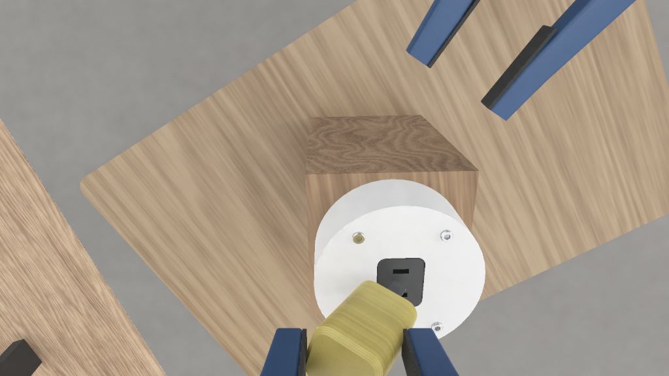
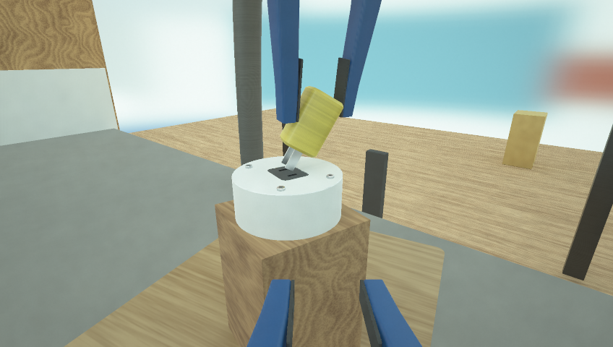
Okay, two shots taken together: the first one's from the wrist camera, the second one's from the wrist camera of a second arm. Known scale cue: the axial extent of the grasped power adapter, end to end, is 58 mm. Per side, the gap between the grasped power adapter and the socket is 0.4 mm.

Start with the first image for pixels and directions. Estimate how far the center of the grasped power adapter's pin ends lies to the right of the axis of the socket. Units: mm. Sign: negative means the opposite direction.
-3.6

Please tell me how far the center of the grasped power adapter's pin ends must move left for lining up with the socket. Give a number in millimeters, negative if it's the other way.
-3.6
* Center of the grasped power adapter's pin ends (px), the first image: (395, 296)
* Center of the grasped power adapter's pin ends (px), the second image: (286, 166)

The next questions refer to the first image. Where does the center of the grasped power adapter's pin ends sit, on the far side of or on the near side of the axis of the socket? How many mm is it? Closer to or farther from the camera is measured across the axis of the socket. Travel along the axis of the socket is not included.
Far side, 4.6 mm

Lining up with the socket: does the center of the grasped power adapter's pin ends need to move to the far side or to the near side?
Near side

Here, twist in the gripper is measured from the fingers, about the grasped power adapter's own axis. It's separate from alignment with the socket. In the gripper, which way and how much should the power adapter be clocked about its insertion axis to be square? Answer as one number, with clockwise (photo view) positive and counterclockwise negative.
-18.4°

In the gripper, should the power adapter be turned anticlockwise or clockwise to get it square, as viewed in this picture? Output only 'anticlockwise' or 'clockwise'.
anticlockwise
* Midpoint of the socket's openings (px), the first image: (400, 283)
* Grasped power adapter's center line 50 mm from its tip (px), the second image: (320, 104)

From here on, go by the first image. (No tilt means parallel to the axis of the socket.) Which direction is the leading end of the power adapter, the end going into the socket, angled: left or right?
right

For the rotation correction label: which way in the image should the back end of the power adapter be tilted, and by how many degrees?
Right, 25.1°
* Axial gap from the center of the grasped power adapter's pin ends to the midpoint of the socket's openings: 2.1 mm

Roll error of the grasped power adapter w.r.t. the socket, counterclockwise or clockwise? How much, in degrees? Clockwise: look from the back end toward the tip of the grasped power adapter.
Clockwise, 17.3°

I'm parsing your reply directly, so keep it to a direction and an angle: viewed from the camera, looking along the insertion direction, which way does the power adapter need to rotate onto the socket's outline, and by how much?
counterclockwise 17.3°
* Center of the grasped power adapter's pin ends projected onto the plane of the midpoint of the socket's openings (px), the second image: (286, 169)

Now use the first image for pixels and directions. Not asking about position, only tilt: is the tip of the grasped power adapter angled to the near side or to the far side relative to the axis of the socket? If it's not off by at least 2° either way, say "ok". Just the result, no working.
Far side

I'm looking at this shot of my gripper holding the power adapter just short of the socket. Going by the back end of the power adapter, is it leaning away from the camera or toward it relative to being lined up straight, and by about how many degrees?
Toward the camera, 17.2°
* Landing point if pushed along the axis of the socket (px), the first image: (394, 293)
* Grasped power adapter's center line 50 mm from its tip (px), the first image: (348, 358)
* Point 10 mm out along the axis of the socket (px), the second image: (287, 158)
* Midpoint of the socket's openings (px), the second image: (287, 172)
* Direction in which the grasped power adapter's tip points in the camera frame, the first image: [0.47, -0.21, 0.86]
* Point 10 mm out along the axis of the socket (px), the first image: (404, 297)
